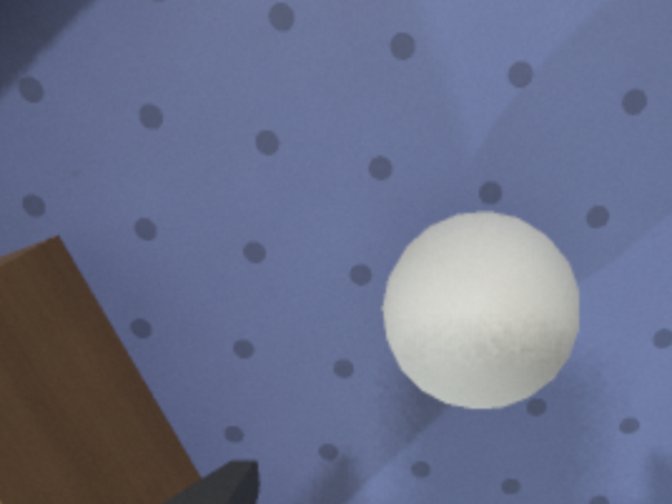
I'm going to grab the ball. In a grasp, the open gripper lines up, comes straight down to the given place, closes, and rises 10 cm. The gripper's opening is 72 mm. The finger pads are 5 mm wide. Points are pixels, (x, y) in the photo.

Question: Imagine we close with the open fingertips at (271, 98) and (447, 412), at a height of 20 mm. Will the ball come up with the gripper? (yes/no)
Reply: no
